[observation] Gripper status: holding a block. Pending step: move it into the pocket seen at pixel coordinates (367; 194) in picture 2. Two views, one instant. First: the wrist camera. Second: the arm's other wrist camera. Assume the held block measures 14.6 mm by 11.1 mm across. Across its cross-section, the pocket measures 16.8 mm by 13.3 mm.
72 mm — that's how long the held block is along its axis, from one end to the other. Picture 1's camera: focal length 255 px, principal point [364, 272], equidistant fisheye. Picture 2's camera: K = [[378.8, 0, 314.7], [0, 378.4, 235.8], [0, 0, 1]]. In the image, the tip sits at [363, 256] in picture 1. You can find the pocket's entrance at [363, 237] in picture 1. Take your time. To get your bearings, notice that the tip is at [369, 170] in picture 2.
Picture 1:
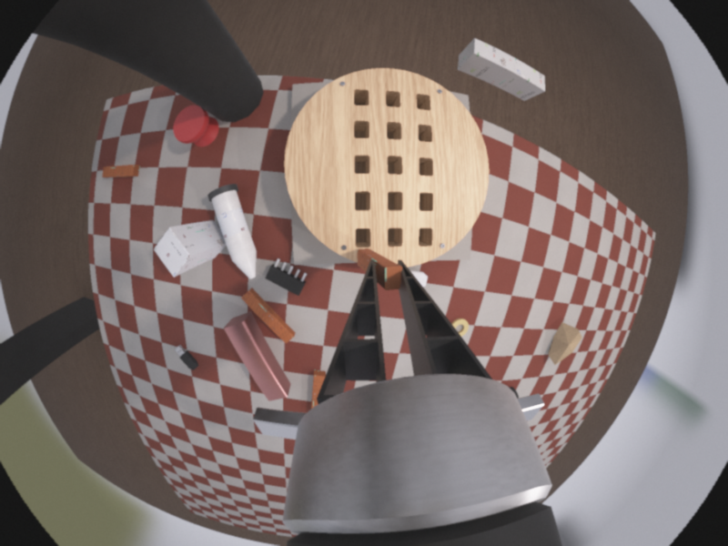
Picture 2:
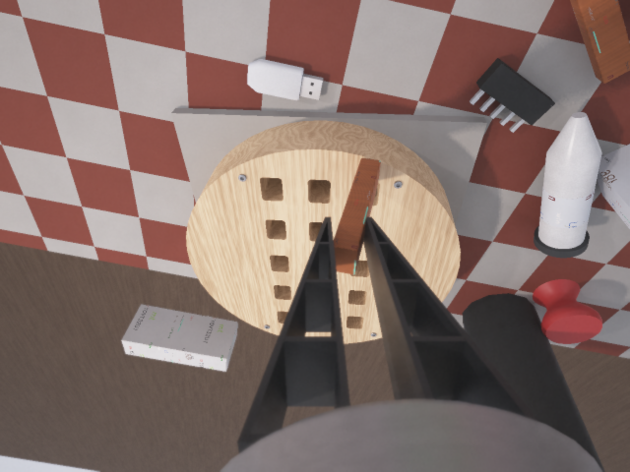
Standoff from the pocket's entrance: 1 mm
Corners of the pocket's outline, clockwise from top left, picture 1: [355, 228], [370, 228], [370, 247], [355, 247]
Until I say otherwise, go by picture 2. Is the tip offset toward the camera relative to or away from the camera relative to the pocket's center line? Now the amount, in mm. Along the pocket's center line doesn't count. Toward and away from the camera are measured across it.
17 mm toward
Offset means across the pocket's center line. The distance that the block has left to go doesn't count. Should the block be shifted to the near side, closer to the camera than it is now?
No
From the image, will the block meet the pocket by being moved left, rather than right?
Yes
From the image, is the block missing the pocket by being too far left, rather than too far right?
No
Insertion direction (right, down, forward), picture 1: [-0.09, -0.25, 0.96]
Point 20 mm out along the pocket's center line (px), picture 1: [365, 240]
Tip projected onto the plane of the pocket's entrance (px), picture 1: [363, 256]
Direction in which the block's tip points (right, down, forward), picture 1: [-0.26, -0.24, 0.94]
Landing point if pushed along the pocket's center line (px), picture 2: [369, 169]
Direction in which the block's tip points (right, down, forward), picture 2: [0.26, -0.65, 0.72]
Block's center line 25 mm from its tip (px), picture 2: [362, 196]
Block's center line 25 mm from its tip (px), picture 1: [371, 262]
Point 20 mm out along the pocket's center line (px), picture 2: [367, 215]
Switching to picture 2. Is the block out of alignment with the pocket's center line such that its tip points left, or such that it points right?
Right
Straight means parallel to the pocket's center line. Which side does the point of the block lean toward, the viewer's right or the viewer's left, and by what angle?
The viewer's right, 9.4°
